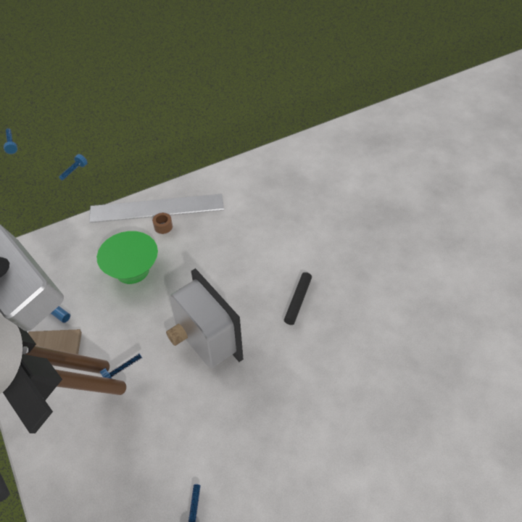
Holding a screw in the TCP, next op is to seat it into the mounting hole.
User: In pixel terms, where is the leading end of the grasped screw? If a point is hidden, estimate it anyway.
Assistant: [140, 355]
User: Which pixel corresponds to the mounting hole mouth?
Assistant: [170, 338]
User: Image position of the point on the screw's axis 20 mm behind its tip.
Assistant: [120, 368]
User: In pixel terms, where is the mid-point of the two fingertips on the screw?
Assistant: [113, 377]
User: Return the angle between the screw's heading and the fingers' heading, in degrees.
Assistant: 62.9
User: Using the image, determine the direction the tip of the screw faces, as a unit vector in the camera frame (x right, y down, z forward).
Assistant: [0.81, -0.51, 0.30]
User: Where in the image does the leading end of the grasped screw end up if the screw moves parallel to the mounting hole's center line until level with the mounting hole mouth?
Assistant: [169, 337]
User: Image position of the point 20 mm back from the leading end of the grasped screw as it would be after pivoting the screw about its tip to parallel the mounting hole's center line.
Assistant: [120, 368]
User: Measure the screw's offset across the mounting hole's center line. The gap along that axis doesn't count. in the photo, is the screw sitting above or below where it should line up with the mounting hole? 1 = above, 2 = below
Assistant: 1
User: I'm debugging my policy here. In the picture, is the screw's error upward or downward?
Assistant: Upward
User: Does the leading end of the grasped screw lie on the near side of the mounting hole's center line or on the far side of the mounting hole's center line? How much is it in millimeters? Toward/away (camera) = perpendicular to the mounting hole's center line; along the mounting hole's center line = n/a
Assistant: Can't tell exactly from this view: probably between 11.0 mm to the near side and 8.0 mm to the far side. A closer look or another angle would help.
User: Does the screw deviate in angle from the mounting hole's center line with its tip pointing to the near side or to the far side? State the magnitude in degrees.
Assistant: Hard to tell from this view: somewhere between 33.0° to the near side and 0.0°. I'd look again from closer, or from another side.
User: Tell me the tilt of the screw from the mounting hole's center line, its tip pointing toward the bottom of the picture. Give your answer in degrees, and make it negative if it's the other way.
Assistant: 0.0
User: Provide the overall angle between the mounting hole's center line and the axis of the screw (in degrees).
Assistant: 4.5
